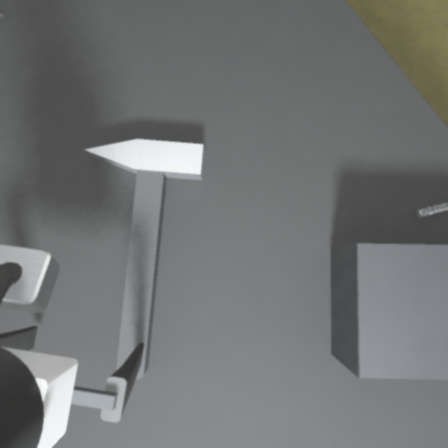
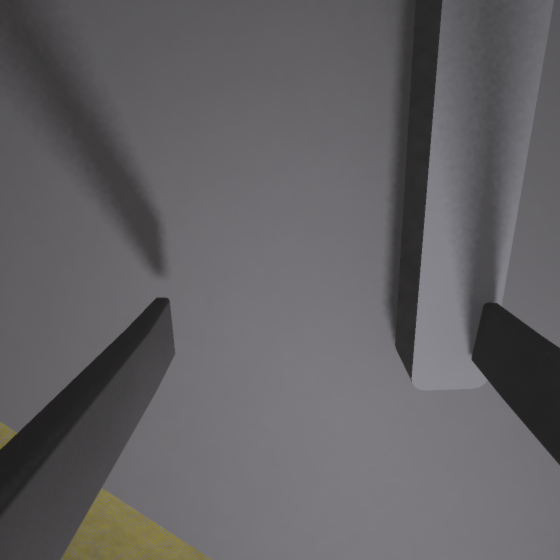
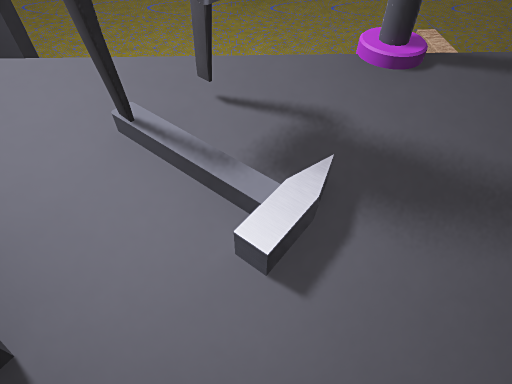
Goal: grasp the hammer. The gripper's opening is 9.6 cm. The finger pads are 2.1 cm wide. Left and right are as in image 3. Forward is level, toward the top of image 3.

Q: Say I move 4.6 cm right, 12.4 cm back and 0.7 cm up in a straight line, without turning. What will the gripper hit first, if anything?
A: Nothing
